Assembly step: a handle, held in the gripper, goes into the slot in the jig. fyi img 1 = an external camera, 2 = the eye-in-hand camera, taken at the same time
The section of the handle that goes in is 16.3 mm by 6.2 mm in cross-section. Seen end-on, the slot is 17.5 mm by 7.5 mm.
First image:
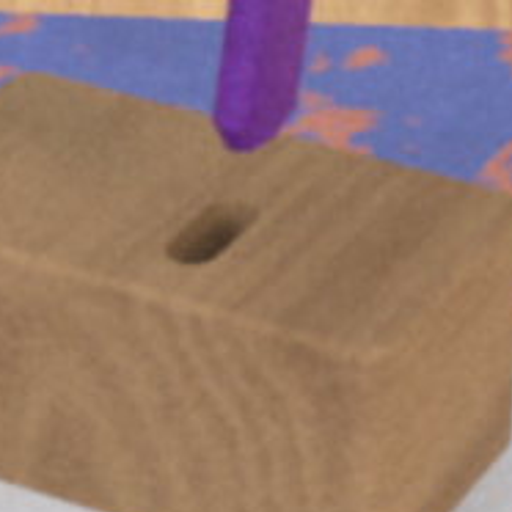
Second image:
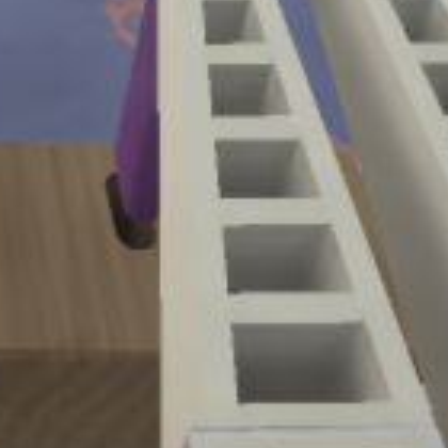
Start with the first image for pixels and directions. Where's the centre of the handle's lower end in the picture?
(250, 141)
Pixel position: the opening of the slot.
(211, 232)
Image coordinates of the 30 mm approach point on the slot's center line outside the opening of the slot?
(209, 21)
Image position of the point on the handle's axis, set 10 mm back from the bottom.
(261, 67)
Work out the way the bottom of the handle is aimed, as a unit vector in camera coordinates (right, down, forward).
[-0.12, 0.84, 0.53]
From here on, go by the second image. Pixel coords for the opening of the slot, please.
(130, 209)
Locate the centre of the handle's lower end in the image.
(133, 193)
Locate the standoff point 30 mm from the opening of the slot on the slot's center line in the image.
(159, 86)
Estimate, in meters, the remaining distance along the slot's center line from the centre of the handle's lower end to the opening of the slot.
0.0111 m
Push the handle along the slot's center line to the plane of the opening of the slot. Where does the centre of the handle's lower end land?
(123, 236)
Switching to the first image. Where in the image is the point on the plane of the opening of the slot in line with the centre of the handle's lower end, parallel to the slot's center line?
(249, 216)
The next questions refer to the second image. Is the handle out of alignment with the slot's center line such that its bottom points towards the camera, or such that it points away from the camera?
Away
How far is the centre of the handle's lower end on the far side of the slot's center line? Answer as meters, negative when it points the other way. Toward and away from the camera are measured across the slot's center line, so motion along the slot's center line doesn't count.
-0.0064
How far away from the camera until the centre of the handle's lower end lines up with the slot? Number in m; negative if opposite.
0.0064
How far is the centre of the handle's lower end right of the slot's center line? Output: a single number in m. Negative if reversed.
-0.0001
